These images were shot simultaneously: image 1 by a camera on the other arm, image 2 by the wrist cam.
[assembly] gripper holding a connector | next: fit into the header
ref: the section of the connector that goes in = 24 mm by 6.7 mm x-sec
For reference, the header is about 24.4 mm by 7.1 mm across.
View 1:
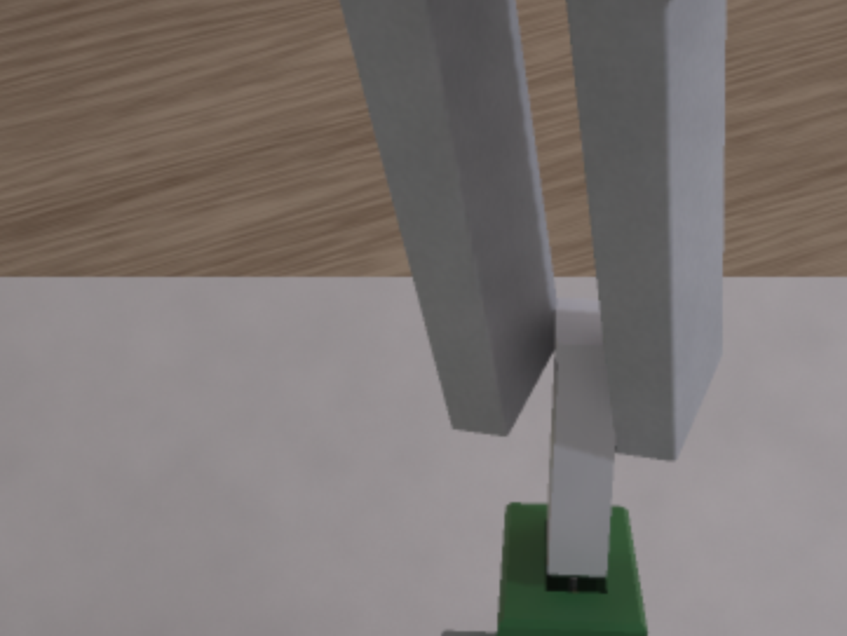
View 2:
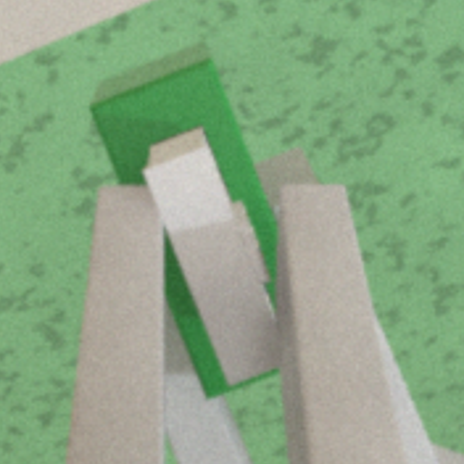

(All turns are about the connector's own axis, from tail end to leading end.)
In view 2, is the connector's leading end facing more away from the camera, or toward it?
Away
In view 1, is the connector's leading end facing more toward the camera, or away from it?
Away
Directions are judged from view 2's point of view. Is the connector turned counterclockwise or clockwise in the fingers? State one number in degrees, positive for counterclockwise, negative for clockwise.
21.0
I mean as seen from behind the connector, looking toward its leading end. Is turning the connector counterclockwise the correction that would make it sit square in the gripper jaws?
No
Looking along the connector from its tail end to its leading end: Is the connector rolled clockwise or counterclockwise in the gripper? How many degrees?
Counterclockwise, 21.0°
